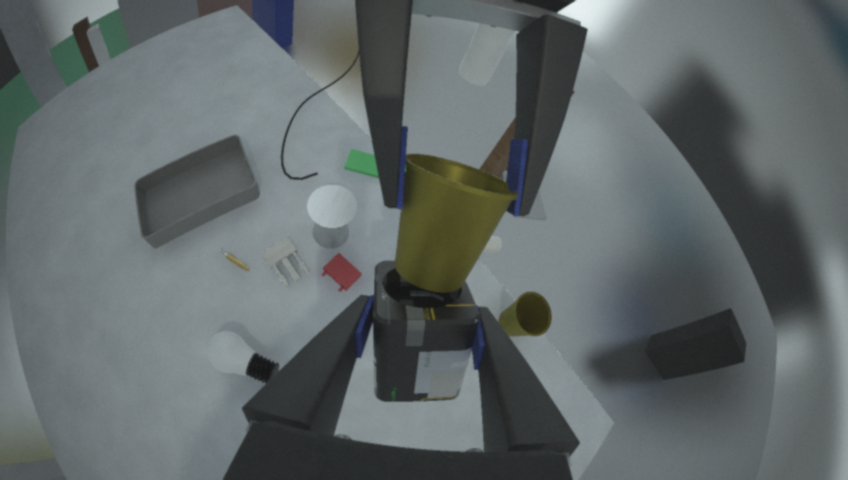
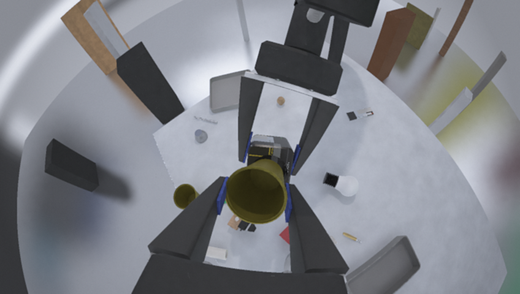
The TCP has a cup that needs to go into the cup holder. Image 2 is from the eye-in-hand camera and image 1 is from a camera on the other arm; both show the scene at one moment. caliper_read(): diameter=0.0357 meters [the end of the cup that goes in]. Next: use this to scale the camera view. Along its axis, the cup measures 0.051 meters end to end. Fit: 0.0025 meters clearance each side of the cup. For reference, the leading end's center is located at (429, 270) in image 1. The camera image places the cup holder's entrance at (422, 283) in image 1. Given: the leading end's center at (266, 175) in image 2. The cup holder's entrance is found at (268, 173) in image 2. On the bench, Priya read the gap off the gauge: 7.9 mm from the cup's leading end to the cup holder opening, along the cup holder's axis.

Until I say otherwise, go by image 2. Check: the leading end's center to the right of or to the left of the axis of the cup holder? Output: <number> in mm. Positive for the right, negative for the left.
-2.9
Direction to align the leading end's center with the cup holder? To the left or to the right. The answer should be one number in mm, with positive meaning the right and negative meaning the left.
2.9
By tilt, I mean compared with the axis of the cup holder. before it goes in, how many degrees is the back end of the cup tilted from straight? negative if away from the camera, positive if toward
+2°
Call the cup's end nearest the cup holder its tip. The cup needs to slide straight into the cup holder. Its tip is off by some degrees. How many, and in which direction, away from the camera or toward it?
2 degrees, away from the camera.
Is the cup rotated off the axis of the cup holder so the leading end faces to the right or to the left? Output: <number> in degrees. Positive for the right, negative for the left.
10
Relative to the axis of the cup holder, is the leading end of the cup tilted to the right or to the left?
right
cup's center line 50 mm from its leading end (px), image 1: (461, 174)
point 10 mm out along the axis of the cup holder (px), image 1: (424, 266)
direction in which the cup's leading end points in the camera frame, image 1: [-0.26, 0.87, 0.42]
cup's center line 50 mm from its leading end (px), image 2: (255, 196)
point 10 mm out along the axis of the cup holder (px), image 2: (269, 176)
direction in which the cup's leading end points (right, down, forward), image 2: [0.23, -0.23, 0.95]
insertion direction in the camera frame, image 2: [0.05, -0.26, 0.96]
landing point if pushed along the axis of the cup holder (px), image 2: (266, 172)
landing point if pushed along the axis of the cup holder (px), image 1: (428, 284)
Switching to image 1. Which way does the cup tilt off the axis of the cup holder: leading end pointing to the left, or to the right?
left
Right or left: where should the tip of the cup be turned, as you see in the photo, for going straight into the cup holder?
right
